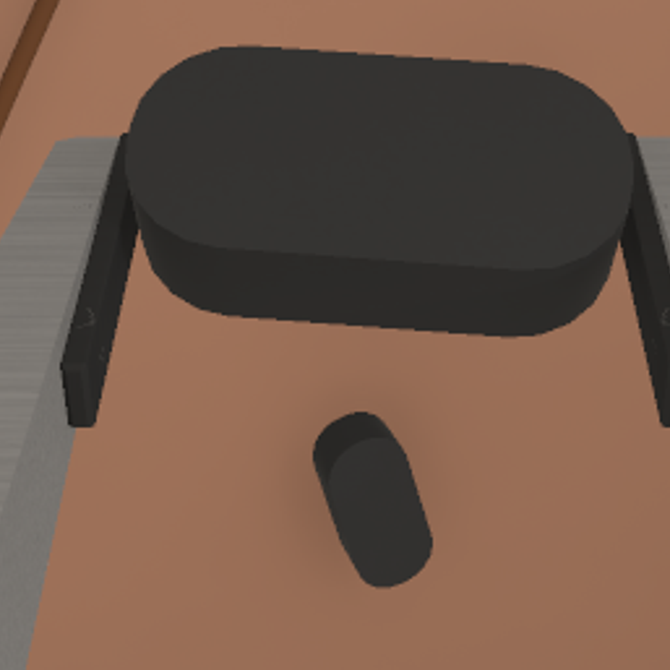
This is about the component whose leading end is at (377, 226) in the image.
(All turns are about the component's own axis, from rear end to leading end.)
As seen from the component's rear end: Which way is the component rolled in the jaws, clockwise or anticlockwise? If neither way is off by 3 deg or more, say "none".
Clockwise

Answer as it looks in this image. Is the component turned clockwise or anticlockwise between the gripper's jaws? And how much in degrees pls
4 deg clockwise
